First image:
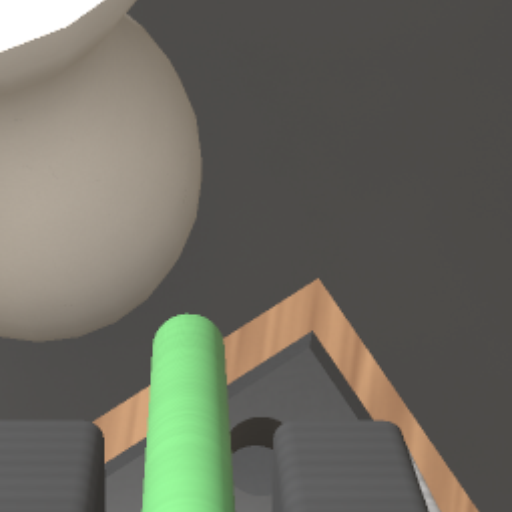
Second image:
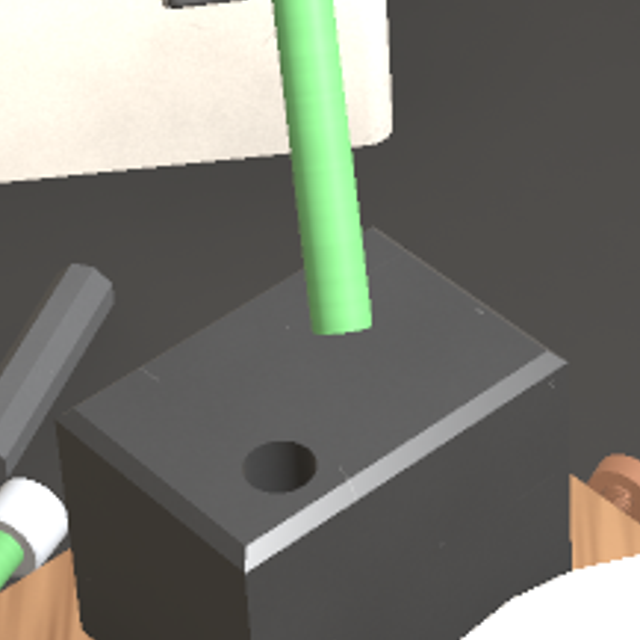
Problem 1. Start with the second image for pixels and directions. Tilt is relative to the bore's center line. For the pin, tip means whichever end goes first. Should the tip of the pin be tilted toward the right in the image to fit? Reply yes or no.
no
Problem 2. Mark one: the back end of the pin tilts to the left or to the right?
left
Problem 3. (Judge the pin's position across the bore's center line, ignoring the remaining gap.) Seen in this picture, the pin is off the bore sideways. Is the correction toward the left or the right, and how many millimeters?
Toward the left, 9.1 mm
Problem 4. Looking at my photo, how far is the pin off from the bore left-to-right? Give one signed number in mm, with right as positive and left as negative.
+9.1 mm
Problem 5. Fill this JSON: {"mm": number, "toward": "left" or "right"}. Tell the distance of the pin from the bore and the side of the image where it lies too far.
{"mm": 9.1, "toward": "right"}
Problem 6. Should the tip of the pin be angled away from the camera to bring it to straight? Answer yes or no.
yes
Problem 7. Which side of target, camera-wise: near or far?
Near.
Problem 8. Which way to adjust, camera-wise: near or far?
Far.
